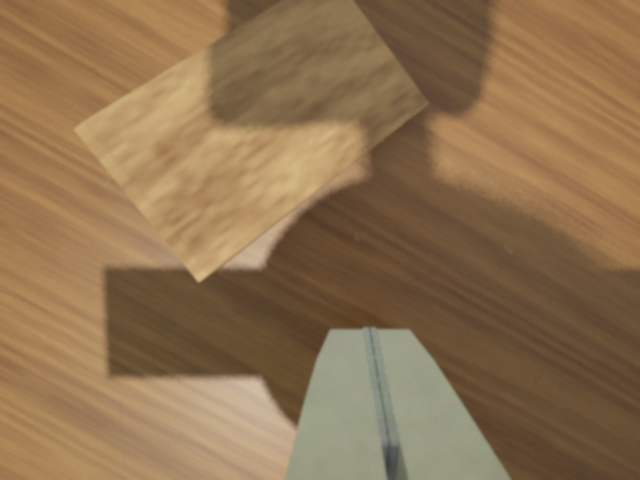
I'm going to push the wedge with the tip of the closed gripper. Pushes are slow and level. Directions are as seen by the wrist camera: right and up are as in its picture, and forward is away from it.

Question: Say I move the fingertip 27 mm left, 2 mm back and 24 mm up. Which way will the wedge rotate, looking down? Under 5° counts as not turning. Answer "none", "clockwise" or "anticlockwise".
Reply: clockwise

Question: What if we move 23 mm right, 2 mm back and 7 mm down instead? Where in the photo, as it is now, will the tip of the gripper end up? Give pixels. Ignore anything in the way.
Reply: [481, 378]

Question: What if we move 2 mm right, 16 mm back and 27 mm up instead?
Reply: [390, 205]
